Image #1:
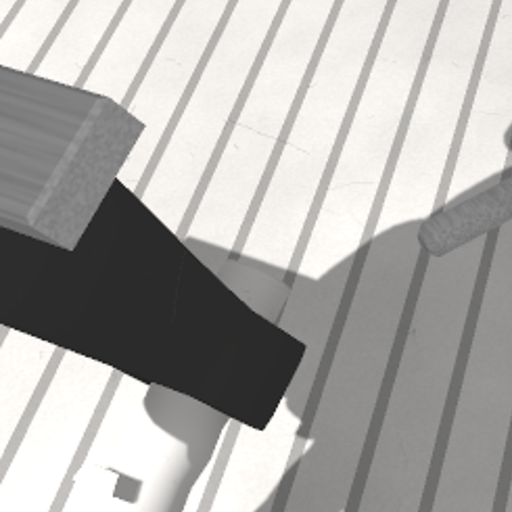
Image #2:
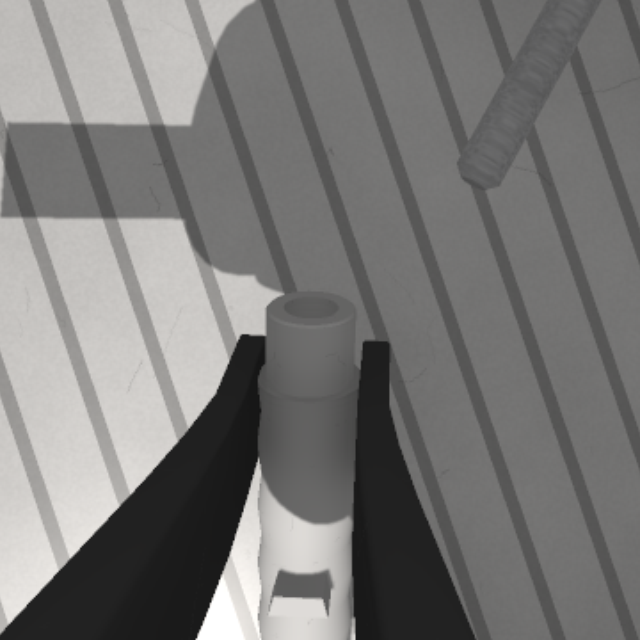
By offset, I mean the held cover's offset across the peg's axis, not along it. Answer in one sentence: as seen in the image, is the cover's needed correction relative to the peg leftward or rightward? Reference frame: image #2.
Its needed correction is rightward.
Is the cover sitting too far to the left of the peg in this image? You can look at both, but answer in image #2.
Yes
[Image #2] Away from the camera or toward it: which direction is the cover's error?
Toward the camera.
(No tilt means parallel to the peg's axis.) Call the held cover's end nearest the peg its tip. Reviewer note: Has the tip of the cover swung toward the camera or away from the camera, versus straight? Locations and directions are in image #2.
The tip has swung 26.3° toward the camera.
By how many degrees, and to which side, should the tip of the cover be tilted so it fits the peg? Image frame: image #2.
24.6° to the right
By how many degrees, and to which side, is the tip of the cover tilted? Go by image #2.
24.6° to the left
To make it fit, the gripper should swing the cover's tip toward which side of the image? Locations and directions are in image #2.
Right
